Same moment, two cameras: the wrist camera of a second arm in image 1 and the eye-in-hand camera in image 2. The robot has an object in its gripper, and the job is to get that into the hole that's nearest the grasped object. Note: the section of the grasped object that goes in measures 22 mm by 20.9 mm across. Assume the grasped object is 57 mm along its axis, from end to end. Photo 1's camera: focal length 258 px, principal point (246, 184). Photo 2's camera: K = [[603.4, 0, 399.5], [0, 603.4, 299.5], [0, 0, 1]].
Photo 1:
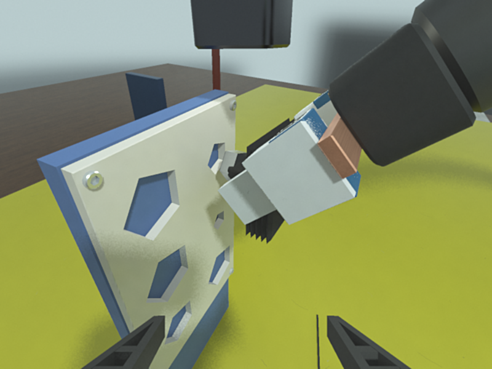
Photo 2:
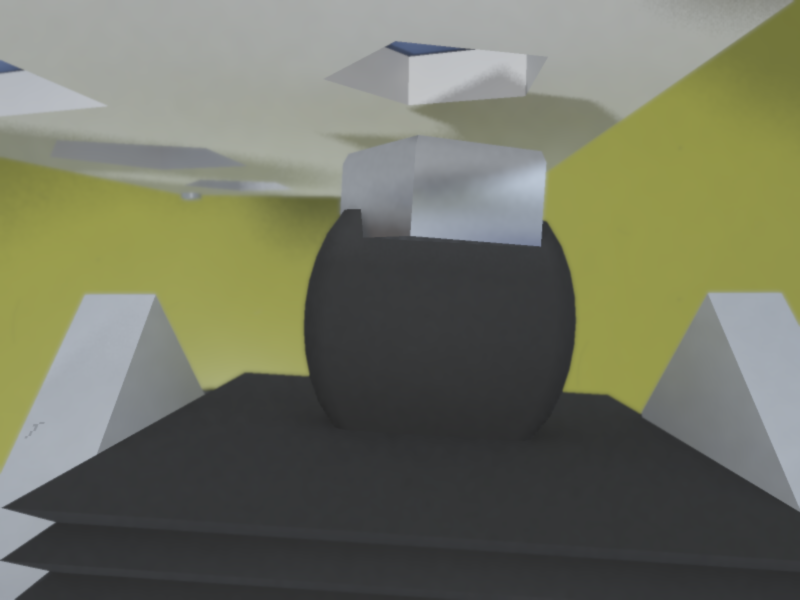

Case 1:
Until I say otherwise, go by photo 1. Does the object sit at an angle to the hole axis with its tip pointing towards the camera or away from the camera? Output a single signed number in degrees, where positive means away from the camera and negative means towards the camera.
+4
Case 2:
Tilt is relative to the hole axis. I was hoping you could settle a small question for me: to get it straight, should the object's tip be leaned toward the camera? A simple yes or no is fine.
Yes
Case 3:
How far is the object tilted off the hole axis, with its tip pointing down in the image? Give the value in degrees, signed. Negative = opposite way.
+1
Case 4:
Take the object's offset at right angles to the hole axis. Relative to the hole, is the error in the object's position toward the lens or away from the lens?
Away from the lens
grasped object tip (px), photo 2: (448, 159)
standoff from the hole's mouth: 8 mm
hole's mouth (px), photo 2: (439, 78)
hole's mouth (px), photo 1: (217, 157)
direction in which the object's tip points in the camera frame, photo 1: [-0.87, -0.25, 0.41]
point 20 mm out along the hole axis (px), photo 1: (243, 164)
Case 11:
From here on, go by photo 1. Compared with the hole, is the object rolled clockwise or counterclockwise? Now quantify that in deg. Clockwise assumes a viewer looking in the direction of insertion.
2 degrees clockwise
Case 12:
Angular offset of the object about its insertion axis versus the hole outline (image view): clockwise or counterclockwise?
clockwise
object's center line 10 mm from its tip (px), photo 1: (241, 167)
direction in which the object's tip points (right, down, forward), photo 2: [0.06, -1.00, -0.04]
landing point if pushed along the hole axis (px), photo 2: (449, 87)
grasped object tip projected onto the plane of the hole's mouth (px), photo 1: (218, 160)
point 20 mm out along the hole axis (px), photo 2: (435, 271)
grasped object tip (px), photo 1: (228, 163)
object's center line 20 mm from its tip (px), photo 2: (437, 339)
